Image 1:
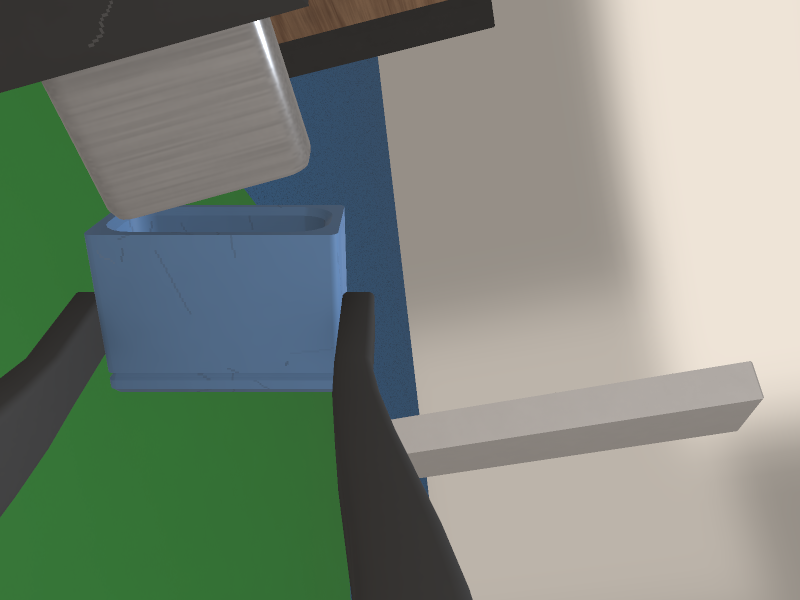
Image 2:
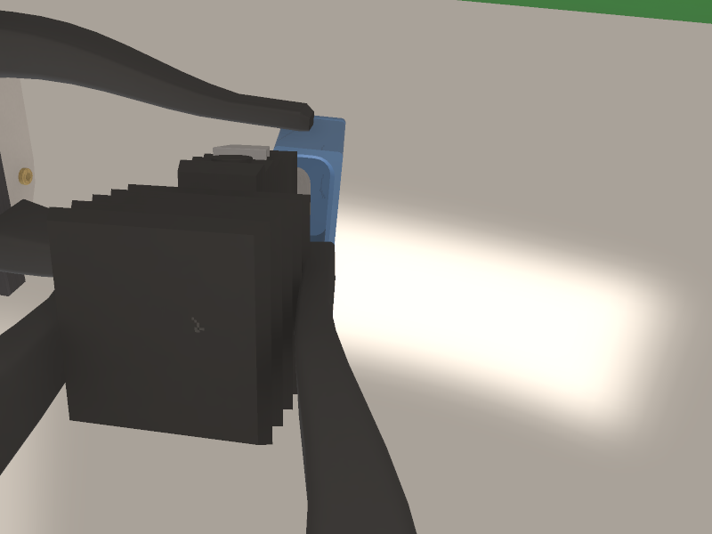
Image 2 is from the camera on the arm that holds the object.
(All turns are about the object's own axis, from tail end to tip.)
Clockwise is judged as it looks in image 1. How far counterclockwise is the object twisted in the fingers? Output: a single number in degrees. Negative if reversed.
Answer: -1

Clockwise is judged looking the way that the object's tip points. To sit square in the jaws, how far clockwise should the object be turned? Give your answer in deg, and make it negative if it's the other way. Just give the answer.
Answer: -1
